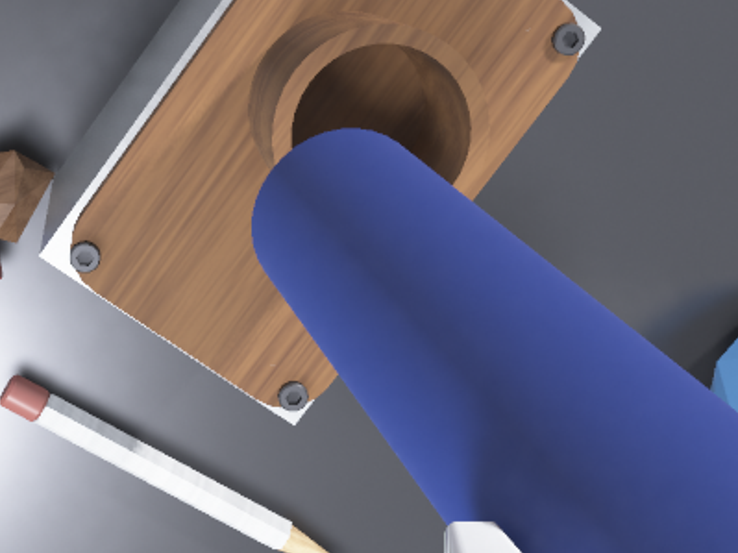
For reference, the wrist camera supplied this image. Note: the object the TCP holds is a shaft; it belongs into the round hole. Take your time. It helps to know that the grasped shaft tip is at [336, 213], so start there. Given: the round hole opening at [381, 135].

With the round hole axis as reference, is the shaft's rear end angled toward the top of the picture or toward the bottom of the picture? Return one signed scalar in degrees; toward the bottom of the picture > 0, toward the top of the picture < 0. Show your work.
Tip at [336, 213]
50 mm back along its center line: [470, 353]
If it were straight, that would be at [412, 303]
The difference has a component of 54.7 px toward the bottom of the picture
At about 7.66 px/mm, that's 54.7 / 7.66 = 7.1 mm
Its rear end leans asin(7.1 / 50) = 8° that way, so its tip points toward the top of the picture
Answer: 8
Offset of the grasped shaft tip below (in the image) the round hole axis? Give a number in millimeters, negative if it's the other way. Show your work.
Tip at [336, 213], round hole at [381, 135]
Gap along the axis ≈ 25.8 mm
Pushed straight in, it lands at [310, 182]
Its miss has a component of 45.5 px toward the bottom of the picture
Scale that way ≈ 5.42 px/mm
Offset = 45.5 / 5.42 = 8.4 mm
Answer: 8.4
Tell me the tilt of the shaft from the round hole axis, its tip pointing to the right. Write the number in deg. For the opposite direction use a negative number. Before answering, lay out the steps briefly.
Tip at [336, 213]
50 mm back along its center line: [470, 353]
If it were straight, that would be at [412, 303]
The difference has a component of 63.5 px to the right
At about 7.89 px/mm, that's 63.5 / 7.89 = 8.0 mm
Its rear end leans asin(8.0 / 50) = 9° that way, so its tip points to the left
Answer: -9
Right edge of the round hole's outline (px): [470, 134]
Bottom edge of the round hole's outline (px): [378, 224]
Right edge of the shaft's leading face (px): [411, 207]
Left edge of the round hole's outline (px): [291, 136]
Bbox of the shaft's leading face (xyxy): [260, 137, 411, 286]
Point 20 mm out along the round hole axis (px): [408, 155]
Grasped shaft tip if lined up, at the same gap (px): [416, 161]
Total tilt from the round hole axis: 12 degrees
